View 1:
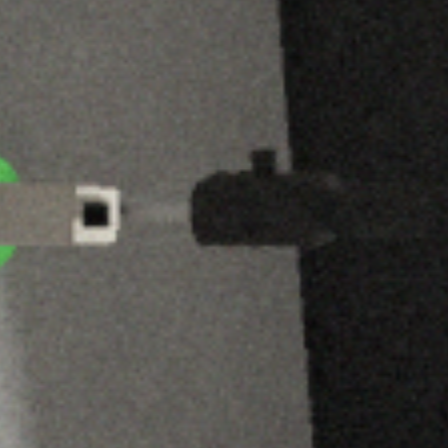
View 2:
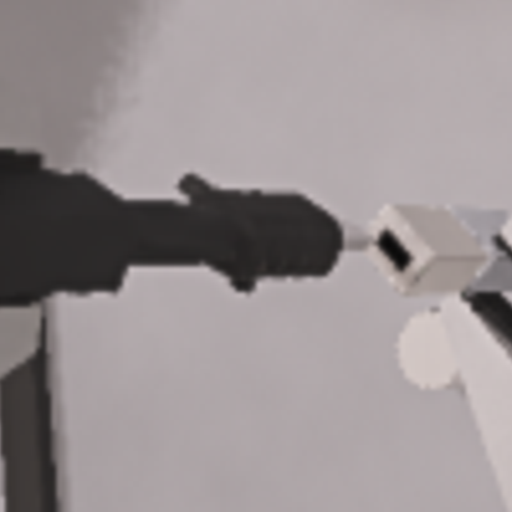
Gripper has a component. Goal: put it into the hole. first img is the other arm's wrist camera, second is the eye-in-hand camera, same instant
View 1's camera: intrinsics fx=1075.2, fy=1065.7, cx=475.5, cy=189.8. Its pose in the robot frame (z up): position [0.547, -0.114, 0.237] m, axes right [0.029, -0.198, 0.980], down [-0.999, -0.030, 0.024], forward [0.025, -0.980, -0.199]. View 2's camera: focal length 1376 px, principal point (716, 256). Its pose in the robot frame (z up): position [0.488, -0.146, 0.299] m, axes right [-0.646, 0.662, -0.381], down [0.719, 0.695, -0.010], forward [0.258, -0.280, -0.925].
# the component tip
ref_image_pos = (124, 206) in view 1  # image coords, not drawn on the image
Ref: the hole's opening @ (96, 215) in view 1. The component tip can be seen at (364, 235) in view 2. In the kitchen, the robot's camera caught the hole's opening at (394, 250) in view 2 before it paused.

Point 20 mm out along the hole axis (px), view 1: (292, 217)
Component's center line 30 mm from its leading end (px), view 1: (417, 210)
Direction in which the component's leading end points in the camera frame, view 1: [-0.98, -0.01, 0.21]
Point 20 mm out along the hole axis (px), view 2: (259, 250)
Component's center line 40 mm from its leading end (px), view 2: (39, 231)
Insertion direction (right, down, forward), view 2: [0.39, 0.00, 0.92]
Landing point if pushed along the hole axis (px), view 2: (371, 235)
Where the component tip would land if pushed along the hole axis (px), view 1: (114, 206)
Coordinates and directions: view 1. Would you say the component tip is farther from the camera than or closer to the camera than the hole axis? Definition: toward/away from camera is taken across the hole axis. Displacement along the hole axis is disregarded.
Farther
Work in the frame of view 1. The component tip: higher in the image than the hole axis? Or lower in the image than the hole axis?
Higher
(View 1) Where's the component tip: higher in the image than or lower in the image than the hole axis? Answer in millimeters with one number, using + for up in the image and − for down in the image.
0.9
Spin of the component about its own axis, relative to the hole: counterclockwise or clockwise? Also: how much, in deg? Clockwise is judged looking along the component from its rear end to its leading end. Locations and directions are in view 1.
Can't tell exactly from this view: probably between 1 degree clockwise and 33 degrees counterclockwise. I'd look again from closer, or from another side.
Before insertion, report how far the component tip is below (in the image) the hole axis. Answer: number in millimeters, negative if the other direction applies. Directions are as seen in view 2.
-1.5
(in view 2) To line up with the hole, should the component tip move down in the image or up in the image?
Down
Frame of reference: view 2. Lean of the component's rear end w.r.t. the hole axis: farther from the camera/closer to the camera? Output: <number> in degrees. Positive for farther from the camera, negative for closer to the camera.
0
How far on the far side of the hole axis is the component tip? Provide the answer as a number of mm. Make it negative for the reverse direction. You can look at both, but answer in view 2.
2.9
